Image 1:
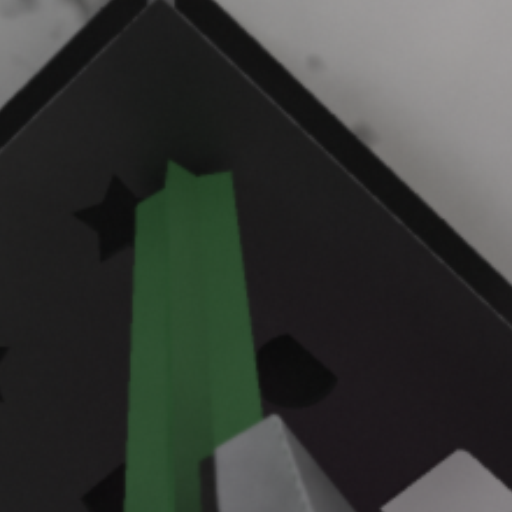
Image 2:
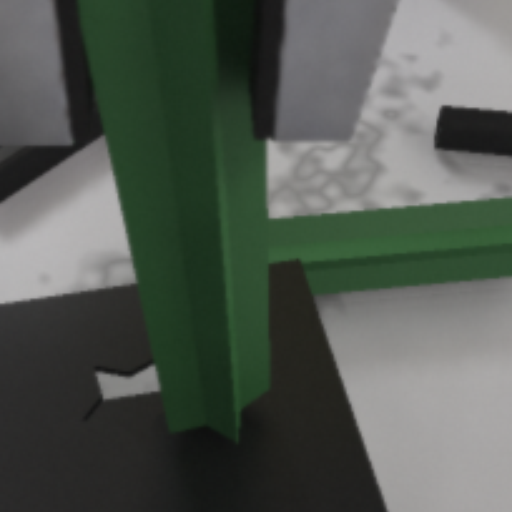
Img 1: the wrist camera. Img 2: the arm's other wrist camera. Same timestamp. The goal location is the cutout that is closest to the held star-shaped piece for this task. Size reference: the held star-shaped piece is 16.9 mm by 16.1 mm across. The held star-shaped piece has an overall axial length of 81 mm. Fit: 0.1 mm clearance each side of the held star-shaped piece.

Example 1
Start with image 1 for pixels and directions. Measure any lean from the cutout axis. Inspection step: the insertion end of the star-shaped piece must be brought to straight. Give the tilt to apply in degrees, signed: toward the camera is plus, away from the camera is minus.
-7°
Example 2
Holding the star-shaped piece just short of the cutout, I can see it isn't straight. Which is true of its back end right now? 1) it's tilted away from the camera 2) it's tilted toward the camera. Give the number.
1
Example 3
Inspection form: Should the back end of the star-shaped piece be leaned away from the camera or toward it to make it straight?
The back end should be leaned 7° toward the camera.
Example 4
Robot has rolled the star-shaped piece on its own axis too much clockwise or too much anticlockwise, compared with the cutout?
anticlockwise
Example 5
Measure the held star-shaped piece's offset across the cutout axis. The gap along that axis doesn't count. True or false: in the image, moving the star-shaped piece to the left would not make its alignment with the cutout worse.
True
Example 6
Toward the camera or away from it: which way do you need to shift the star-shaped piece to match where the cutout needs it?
Away
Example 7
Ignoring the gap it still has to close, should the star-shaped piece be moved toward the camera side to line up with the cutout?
No
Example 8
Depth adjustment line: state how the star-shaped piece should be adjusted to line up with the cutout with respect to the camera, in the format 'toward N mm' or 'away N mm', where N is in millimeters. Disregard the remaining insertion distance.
away 5.7 mm
